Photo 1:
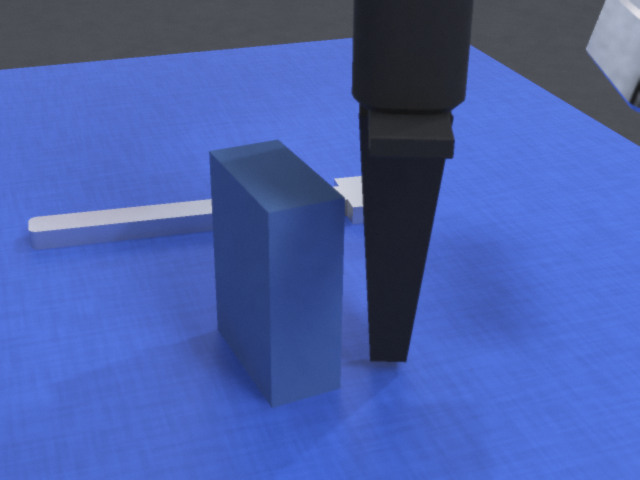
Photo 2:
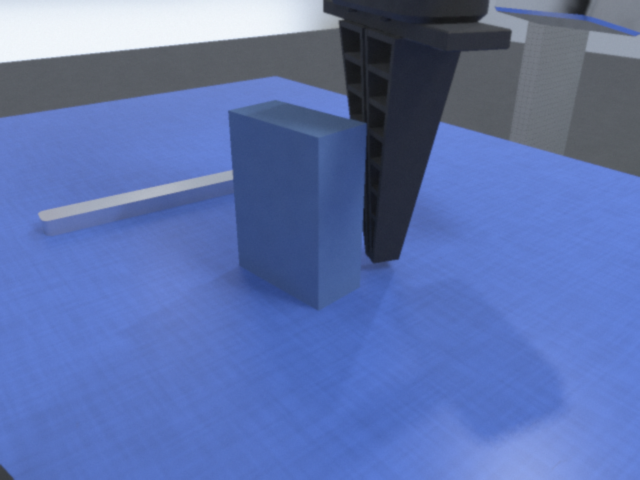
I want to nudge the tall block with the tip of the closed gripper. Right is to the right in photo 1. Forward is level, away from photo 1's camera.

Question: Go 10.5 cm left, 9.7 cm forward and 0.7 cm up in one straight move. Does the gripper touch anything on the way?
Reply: Yes.
